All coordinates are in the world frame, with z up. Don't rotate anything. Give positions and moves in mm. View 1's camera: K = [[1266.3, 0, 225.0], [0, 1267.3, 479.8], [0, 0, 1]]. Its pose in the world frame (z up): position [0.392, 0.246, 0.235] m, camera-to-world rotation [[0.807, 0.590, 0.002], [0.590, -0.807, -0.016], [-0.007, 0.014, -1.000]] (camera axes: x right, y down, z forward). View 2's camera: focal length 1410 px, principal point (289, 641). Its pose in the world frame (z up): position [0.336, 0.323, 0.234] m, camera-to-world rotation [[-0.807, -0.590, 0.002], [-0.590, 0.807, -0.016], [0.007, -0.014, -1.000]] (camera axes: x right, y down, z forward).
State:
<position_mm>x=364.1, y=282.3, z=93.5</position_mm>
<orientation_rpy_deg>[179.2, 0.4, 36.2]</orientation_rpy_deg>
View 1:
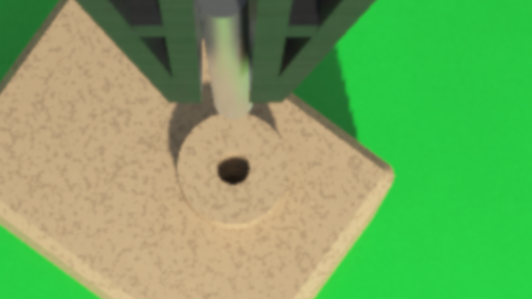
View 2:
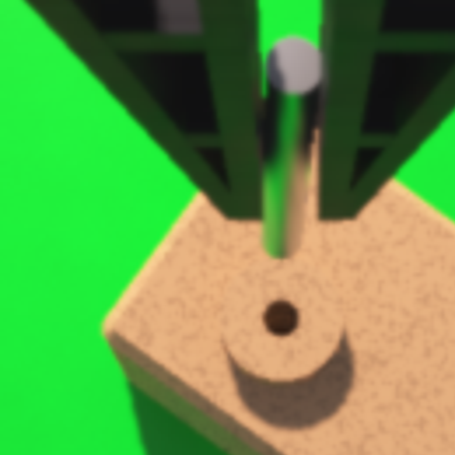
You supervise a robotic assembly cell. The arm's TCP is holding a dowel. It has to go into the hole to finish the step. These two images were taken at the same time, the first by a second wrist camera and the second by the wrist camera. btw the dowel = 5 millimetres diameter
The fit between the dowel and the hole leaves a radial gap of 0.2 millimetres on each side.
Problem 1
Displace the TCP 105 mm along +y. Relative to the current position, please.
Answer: x=0.0, y=105.0, z=0.0

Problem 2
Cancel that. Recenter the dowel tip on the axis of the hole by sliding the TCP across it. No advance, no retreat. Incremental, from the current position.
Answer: x=-0.1, y=0.0, z=0.0
